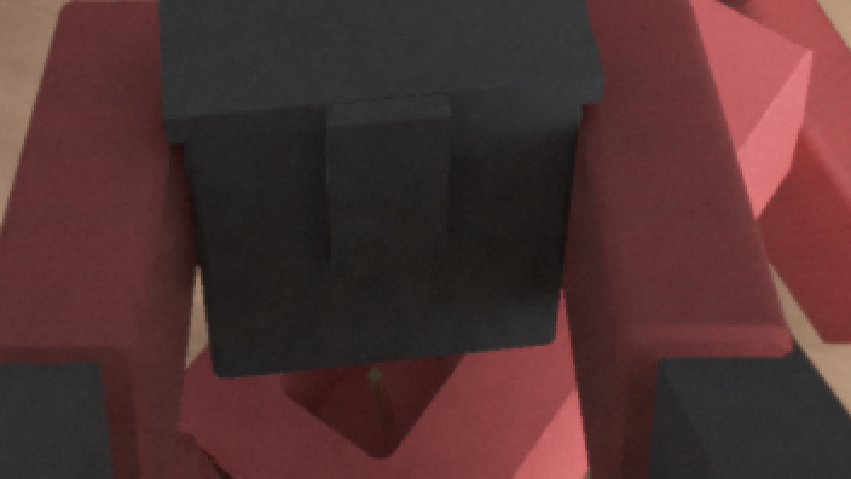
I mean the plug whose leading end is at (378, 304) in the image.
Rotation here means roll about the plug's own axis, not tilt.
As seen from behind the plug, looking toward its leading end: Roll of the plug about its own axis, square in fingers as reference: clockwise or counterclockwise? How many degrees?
Counterclockwise, 6°
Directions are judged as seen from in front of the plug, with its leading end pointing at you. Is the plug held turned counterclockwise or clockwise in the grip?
Clockwise
